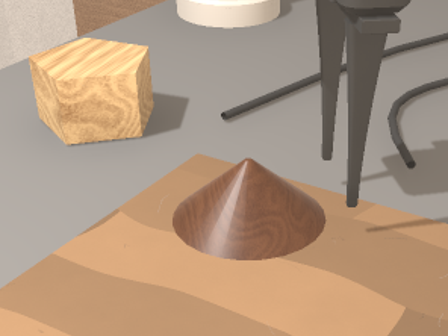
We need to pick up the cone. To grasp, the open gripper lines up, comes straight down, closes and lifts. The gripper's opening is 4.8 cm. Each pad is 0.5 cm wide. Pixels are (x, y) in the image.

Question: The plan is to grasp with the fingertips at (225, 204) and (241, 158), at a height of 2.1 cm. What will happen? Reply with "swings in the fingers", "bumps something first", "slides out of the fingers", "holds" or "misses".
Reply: slides out of the fingers
